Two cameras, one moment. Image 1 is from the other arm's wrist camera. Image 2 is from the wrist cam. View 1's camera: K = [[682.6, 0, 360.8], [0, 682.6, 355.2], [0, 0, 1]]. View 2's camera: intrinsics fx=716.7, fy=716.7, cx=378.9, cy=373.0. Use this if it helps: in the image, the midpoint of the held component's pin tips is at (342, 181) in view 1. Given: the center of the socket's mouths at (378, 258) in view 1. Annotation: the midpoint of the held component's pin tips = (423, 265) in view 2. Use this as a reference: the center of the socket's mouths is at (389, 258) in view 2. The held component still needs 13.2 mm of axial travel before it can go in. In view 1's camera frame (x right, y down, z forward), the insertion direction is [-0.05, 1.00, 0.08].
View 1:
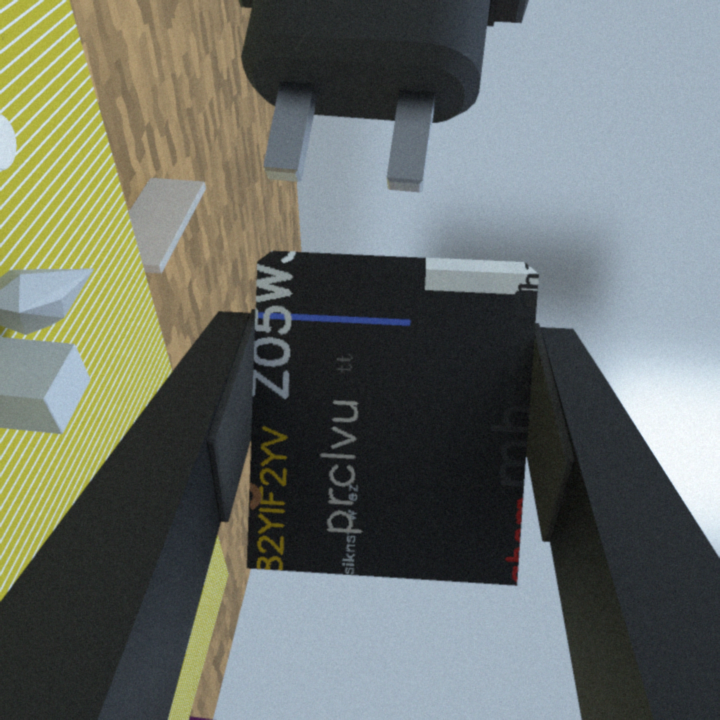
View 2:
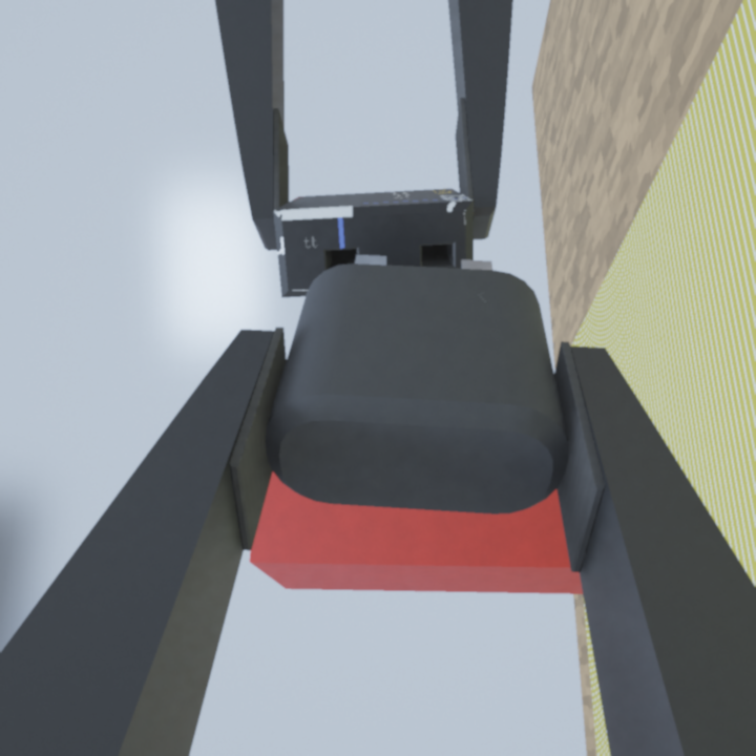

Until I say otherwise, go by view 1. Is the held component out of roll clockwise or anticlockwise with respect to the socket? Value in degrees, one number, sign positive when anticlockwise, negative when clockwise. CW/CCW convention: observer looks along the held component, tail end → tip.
-5

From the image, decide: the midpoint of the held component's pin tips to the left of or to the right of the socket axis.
left

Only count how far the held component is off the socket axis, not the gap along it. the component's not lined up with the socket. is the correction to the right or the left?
to the right

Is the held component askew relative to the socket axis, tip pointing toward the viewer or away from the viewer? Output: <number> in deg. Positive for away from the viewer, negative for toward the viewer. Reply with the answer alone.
-19

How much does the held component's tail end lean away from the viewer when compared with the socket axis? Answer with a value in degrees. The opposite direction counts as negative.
19

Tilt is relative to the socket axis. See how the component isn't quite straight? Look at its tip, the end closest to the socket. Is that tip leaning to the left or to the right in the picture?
Left

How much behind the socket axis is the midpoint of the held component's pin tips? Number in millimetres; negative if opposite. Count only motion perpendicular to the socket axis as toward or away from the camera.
0.2
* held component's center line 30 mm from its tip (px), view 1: (366, 37)
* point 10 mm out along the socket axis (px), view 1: (381, 202)
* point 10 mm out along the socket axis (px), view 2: (390, 265)
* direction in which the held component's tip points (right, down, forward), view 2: [0.07, -0.60, 0.80]
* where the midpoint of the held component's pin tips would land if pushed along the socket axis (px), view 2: (420, 256)
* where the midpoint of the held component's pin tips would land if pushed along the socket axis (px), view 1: (339, 257)
